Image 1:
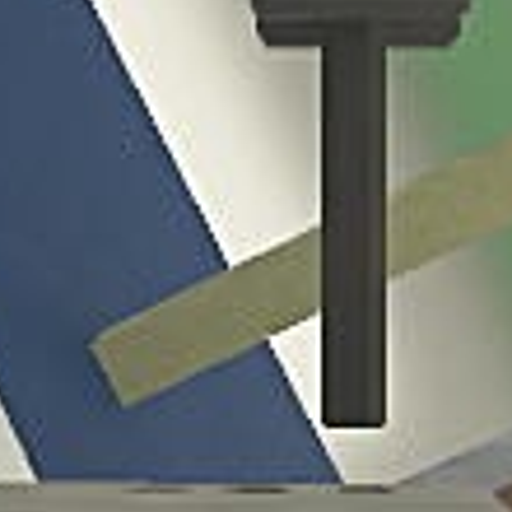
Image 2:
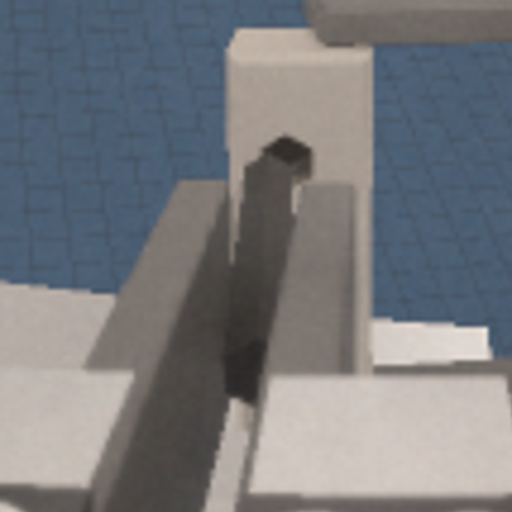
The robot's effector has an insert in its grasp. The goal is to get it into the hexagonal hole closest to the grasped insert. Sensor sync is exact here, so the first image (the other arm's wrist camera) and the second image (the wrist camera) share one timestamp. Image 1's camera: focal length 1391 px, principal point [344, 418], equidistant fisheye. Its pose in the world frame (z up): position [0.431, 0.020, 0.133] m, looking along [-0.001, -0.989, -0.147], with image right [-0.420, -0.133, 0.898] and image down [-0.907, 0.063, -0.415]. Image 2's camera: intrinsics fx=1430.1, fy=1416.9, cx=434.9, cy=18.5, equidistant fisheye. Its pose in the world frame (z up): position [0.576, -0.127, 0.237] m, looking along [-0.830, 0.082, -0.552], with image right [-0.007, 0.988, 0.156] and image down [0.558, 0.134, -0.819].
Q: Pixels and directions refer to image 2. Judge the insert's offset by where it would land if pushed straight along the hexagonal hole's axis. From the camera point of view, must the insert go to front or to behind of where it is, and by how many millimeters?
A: To front, 1 mm
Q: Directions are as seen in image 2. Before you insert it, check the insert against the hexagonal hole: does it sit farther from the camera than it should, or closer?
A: Farther
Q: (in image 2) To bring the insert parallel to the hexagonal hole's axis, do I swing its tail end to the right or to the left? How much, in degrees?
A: left, 2°
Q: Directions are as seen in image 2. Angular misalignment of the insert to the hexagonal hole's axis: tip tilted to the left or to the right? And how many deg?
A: left, 2°
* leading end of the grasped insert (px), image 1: [354, 425]
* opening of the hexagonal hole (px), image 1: [357, 490]
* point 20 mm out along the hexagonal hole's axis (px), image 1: [357, 305]
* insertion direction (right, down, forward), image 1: [0.00, 1.00, 0.06]
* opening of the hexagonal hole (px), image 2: [286, 163]
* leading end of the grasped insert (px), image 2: [267, 178]
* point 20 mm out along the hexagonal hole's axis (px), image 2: [279, 203]
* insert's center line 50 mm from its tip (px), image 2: [261, 310]
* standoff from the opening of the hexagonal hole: 7 mm
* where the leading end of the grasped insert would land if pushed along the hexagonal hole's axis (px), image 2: [270, 165]
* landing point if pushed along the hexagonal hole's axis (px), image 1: [354, 487]
